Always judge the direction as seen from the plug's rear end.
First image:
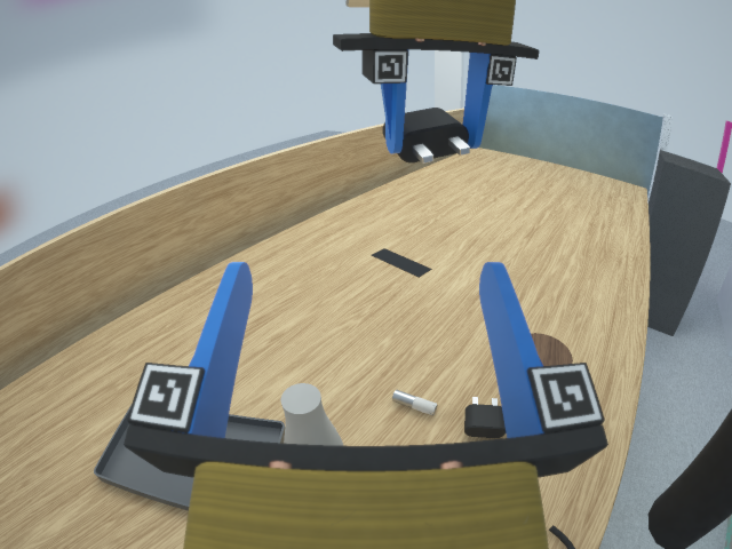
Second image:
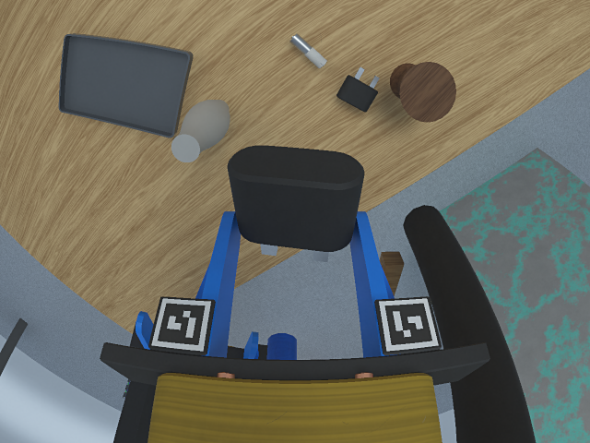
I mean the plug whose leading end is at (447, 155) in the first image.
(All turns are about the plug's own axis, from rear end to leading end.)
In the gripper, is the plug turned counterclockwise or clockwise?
clockwise

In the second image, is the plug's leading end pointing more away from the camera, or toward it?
away
